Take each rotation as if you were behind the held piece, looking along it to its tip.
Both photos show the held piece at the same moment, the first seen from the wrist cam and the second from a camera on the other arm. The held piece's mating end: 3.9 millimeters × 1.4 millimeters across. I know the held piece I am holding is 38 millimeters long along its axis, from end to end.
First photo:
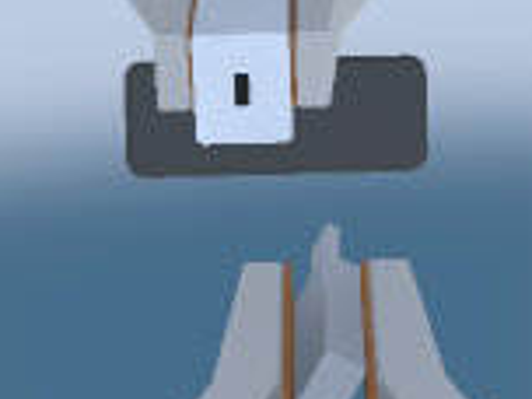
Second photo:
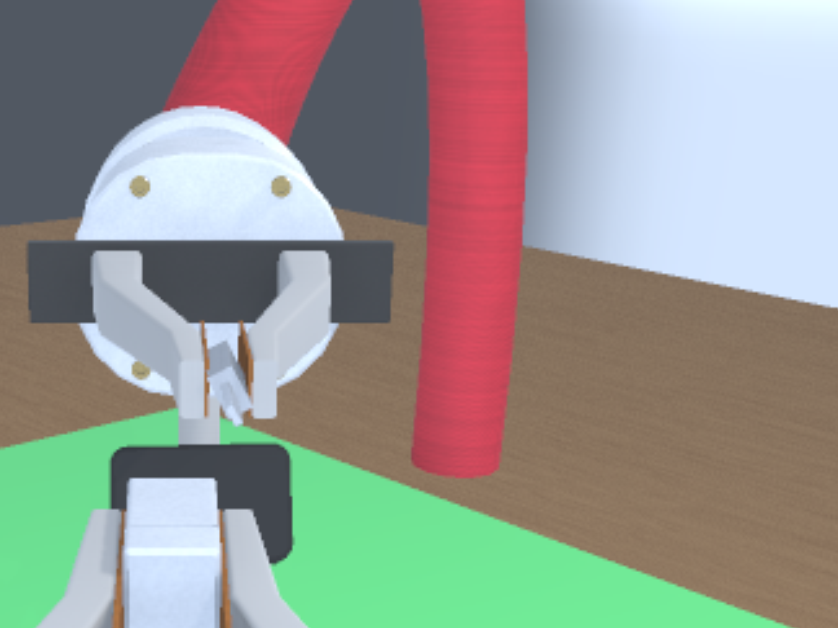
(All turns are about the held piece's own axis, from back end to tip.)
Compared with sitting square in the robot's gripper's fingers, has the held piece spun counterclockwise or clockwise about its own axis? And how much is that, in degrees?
clockwise, 28°

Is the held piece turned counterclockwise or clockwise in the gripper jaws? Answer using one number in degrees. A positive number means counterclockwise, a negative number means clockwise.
-28
